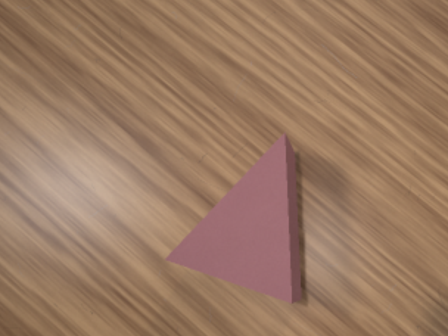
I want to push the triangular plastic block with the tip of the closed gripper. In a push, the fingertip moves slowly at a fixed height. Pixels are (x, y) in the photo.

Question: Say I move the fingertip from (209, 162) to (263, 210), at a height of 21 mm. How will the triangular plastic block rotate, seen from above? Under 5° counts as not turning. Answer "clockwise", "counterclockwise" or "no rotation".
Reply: clockwise
